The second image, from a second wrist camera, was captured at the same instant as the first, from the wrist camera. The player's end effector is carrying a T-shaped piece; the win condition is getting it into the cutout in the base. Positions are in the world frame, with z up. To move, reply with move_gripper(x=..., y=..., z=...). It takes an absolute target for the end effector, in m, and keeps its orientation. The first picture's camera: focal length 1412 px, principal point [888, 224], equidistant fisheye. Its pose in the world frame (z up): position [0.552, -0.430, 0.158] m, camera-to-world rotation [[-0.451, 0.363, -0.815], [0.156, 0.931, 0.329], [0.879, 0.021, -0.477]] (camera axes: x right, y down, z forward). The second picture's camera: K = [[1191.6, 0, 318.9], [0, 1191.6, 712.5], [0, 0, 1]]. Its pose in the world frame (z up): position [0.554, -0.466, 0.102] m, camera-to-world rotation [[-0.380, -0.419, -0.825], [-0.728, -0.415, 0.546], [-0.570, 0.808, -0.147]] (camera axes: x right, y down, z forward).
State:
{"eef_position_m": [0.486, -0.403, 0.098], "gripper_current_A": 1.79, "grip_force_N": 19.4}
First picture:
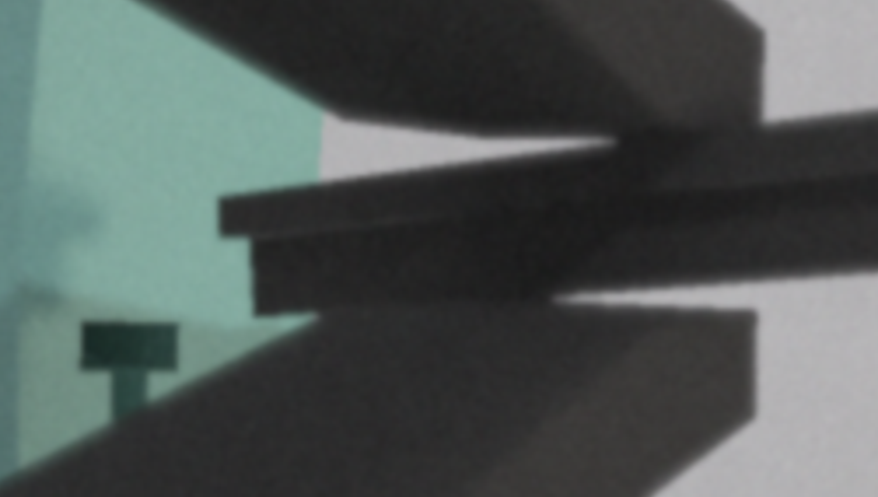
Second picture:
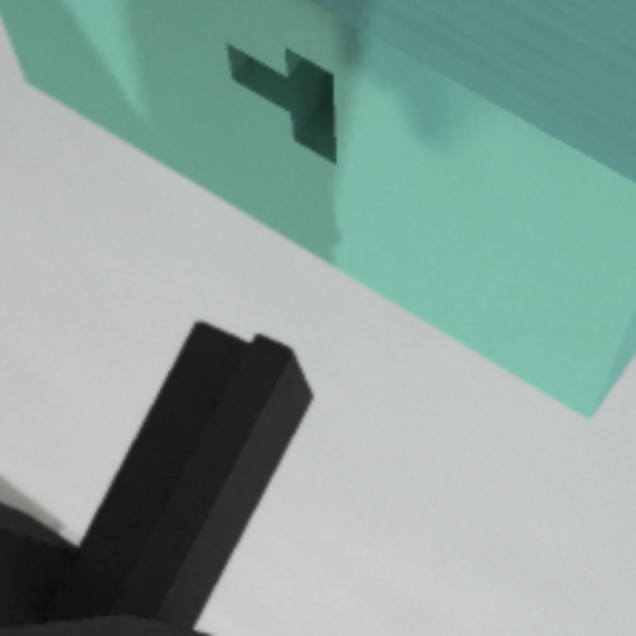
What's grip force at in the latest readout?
19.4 N

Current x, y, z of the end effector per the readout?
[0.486, -0.403, 0.098]
